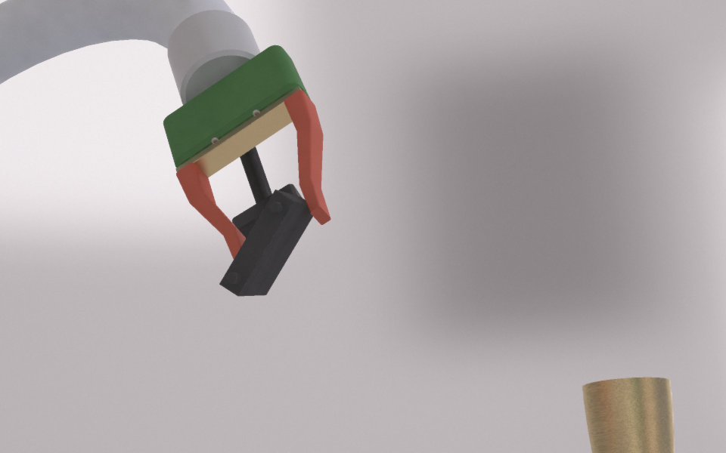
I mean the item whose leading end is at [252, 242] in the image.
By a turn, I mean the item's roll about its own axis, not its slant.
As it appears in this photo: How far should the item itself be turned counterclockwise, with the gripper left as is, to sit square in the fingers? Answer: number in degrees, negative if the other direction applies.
-27

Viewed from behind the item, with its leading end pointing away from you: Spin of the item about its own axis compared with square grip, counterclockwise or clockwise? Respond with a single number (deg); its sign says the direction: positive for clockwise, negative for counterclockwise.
27

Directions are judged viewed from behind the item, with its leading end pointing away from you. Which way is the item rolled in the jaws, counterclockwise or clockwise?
Clockwise

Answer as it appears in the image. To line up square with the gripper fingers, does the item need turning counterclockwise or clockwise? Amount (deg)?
Clockwise, 27°
